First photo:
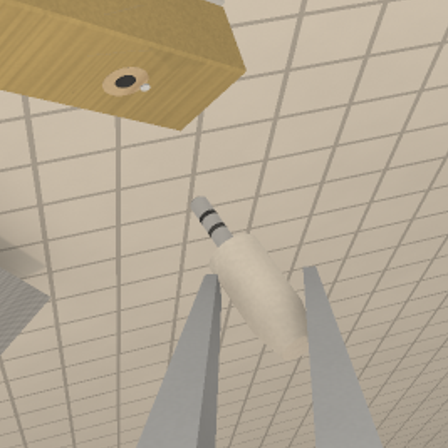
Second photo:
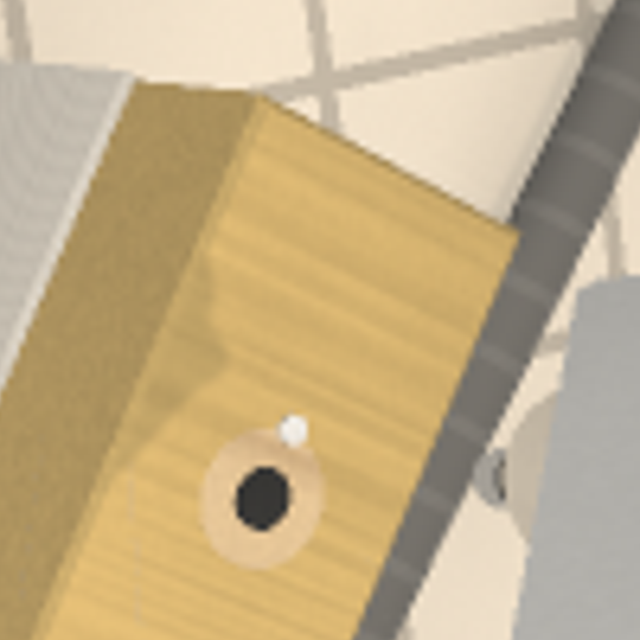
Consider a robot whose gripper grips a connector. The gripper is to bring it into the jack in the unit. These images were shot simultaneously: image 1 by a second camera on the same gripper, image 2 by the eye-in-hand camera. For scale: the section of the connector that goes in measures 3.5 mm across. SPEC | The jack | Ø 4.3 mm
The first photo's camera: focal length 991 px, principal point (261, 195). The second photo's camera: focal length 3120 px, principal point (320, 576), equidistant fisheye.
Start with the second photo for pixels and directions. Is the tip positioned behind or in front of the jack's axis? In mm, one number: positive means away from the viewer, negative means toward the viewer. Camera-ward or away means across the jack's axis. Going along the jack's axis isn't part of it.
-3.7
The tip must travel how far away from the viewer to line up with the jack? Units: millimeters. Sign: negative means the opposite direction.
3.7
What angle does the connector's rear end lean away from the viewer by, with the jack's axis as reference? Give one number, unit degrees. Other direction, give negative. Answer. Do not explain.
-16
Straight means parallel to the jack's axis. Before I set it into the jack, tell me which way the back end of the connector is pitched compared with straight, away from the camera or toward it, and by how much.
Toward the camera by 16°
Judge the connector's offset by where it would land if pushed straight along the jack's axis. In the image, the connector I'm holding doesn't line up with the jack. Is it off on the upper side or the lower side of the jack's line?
upper
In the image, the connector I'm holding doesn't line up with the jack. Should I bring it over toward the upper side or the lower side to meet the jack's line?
lower
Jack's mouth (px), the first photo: (125, 81)
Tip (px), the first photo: (197, 200)
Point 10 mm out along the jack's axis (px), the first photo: (137, 122)
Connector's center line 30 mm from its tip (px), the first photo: (279, 319)
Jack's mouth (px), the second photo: (262, 498)
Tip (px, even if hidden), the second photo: (498, 478)
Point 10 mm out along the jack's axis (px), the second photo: (341, 524)
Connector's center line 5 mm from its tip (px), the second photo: (530, 478)
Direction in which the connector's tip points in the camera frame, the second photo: [-0.30, -0.03, 0.95]
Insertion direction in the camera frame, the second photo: [-0.51, -0.18, 0.84]
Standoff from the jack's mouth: 30.1 mm
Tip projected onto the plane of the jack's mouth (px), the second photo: (239, 406)
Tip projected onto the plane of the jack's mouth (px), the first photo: (157, 74)
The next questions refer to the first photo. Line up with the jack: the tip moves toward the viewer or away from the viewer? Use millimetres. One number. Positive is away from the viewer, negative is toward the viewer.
-0.6
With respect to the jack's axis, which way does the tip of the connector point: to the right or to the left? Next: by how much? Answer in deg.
Left, 14°
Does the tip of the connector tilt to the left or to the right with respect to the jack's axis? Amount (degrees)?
Left, 14°
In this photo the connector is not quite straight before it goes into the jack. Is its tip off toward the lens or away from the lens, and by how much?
Away from the lens, 9°
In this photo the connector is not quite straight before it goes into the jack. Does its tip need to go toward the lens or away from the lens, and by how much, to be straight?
Toward the lens, 9°
